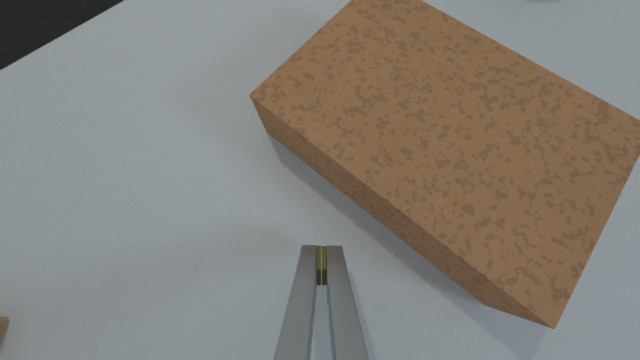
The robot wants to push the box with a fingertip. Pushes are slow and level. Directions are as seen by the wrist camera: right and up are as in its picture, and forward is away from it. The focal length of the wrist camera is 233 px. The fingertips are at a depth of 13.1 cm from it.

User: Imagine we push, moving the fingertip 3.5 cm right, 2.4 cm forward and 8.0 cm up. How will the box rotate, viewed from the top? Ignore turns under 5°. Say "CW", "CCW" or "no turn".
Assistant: CW
